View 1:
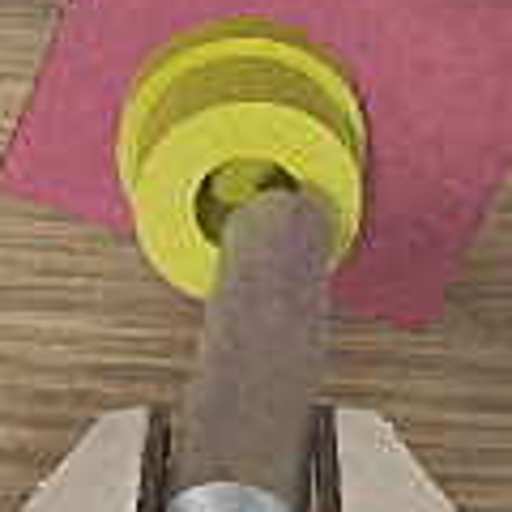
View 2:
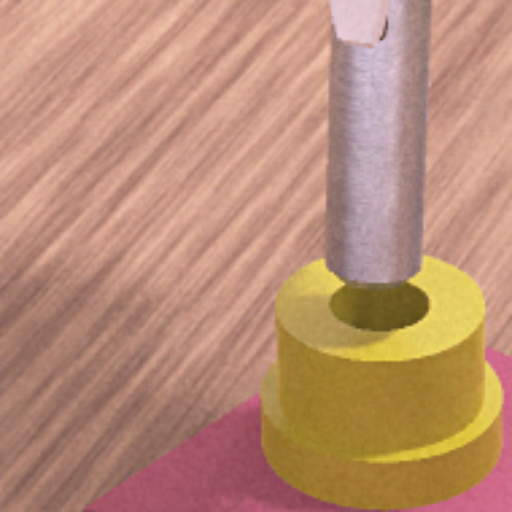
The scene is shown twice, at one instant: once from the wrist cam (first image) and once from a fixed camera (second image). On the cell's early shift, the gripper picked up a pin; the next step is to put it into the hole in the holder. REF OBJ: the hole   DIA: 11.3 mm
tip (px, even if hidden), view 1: (279, 232)
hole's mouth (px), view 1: (248, 206)
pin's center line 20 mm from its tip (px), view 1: (261, 348)
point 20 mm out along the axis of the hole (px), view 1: (259, 314)
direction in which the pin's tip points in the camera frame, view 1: [0.08, -0.27, 0.96]
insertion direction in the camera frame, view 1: [-0.07, -0.28, 0.96]
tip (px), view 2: (372, 275)
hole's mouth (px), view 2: (379, 304)
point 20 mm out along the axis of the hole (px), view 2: (377, 150)
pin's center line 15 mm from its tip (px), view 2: (376, 150)
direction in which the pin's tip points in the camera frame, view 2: [0.02, 0.95, 0.31]
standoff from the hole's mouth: 0.0055 m
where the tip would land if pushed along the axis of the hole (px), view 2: (373, 317)
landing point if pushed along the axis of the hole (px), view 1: (275, 205)
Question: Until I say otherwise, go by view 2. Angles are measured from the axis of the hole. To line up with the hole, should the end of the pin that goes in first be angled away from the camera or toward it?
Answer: away
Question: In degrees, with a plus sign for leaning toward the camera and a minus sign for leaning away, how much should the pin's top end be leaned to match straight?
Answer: +8.4°
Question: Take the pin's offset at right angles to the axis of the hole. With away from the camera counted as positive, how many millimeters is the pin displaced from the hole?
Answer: -2.8 mm
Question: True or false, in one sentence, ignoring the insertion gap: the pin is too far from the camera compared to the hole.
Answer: False, it is not too far from the camera.
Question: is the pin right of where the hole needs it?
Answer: no
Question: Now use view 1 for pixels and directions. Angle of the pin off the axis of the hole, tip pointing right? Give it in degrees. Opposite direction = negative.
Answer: 8.7
